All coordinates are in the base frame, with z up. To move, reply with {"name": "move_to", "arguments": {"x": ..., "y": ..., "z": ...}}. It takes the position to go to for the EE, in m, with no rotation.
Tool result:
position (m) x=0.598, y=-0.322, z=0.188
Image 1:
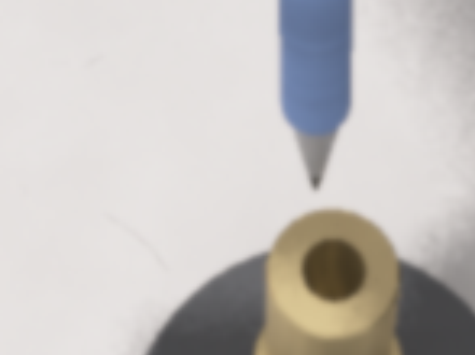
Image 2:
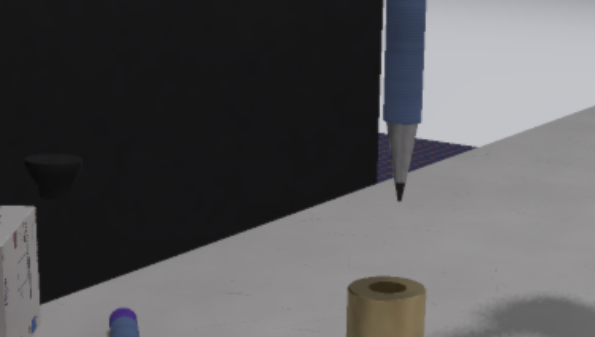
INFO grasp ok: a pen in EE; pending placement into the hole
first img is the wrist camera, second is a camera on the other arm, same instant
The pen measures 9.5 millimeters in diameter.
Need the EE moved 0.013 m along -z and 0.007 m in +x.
{"name": "move_to", "arguments": {"x": 0.605, "y": -0.322, "z": 0.175}}
